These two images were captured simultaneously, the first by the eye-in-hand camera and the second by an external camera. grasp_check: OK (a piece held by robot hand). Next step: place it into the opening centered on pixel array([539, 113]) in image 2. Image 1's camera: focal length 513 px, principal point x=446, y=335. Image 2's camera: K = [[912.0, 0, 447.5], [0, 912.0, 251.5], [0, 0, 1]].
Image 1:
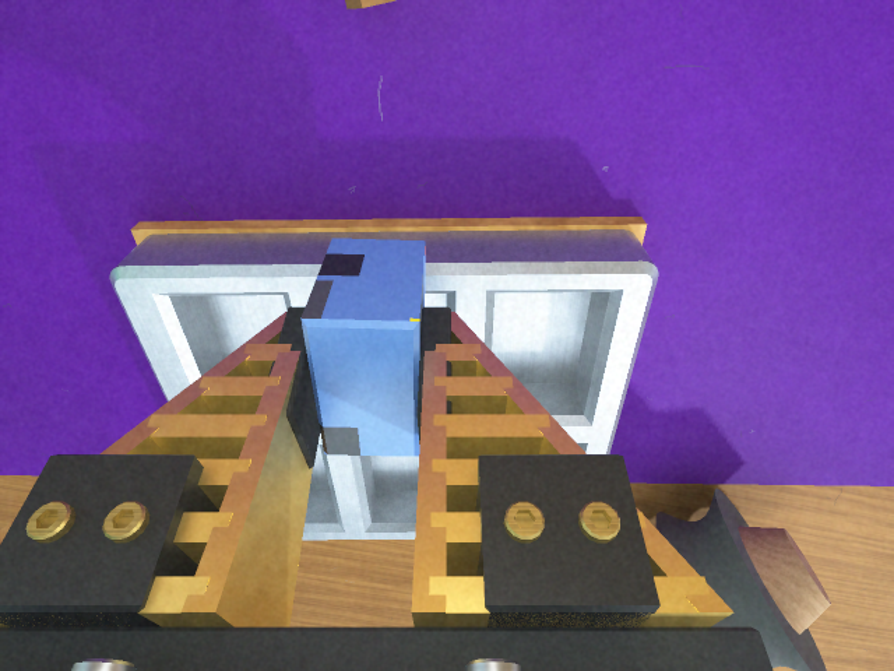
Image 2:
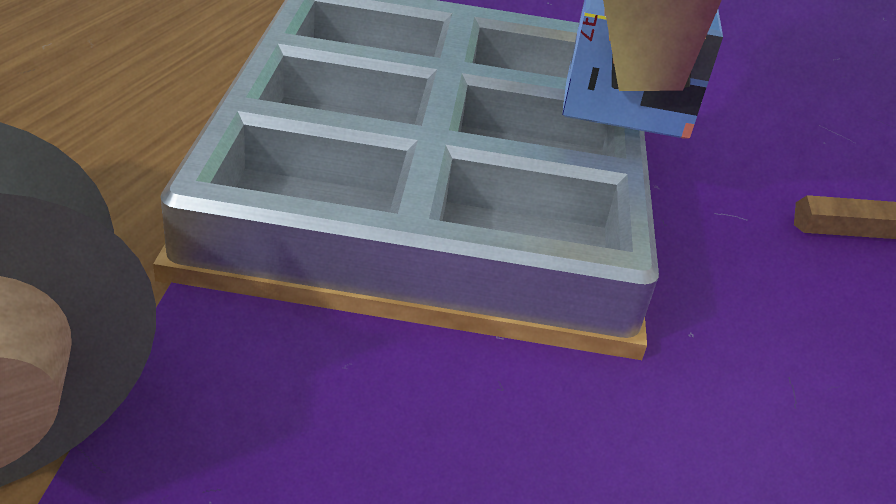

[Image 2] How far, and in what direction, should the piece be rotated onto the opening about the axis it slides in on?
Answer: 2.5 degrees counterclockwise
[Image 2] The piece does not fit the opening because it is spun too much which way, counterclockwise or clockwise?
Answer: clockwise
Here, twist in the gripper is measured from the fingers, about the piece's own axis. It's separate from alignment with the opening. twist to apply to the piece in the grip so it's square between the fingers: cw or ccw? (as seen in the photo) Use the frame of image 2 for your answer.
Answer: ccw
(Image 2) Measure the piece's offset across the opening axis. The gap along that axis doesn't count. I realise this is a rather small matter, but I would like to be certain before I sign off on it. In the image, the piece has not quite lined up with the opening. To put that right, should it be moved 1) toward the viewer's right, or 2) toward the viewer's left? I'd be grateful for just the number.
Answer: 2
